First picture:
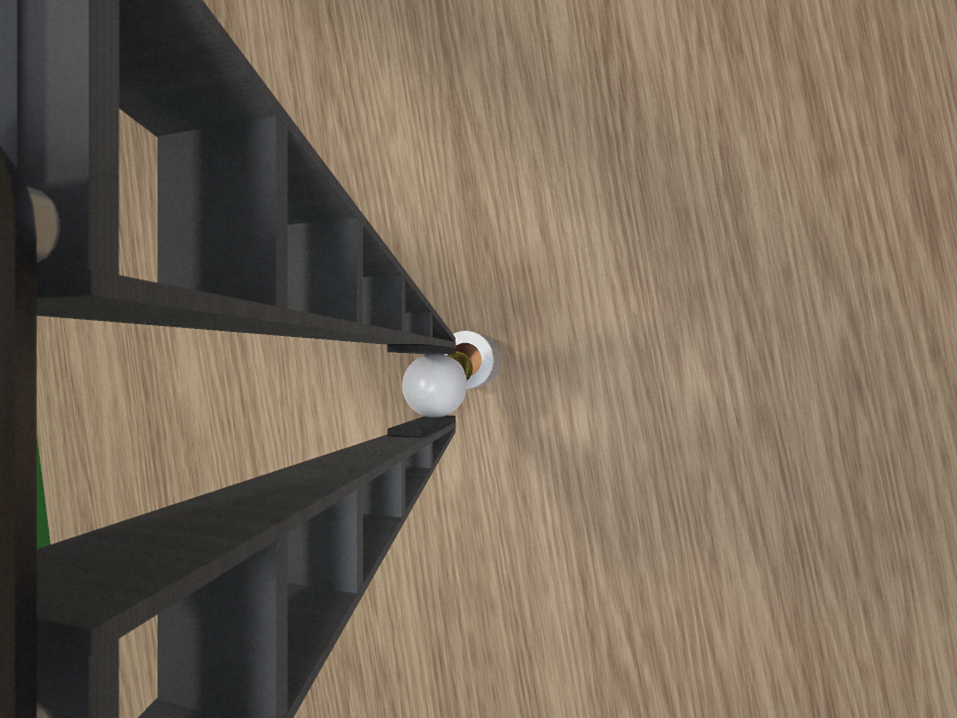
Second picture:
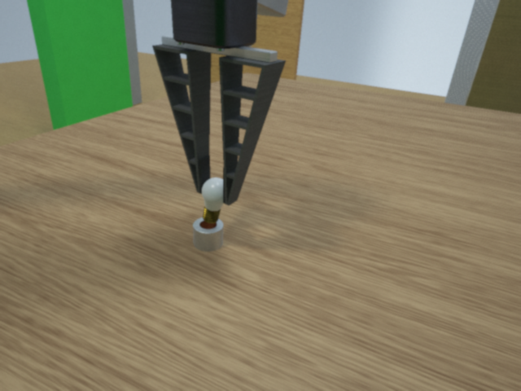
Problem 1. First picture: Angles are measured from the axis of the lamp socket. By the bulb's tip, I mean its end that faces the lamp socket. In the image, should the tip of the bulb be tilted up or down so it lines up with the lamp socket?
down
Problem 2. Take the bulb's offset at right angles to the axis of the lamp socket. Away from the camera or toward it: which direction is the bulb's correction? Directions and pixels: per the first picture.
Toward the camera.
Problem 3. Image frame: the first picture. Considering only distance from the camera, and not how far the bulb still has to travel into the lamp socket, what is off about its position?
It is too far from the camera
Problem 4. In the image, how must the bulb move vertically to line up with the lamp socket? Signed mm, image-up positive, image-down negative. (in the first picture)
+3.2 mm
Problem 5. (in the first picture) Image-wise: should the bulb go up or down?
Up
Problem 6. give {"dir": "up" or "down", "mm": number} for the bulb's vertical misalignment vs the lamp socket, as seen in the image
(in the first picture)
{"dir": "down", "mm": 3.2}
